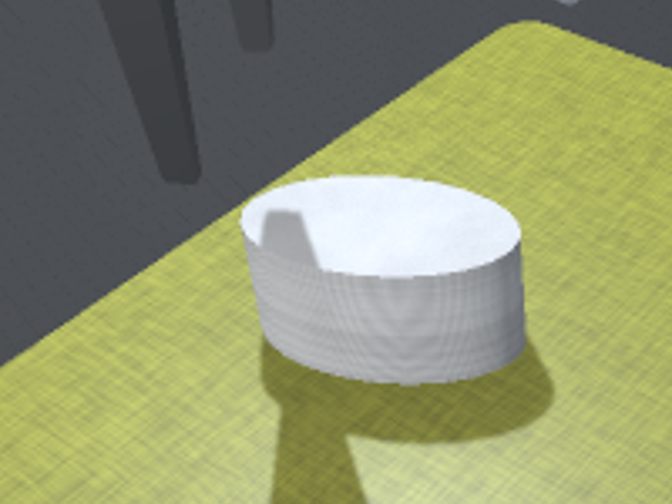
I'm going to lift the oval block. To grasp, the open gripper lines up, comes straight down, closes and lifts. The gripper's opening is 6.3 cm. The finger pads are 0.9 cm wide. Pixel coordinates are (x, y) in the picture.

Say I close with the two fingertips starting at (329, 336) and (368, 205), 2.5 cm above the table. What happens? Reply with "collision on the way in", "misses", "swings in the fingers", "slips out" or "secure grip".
secure grip
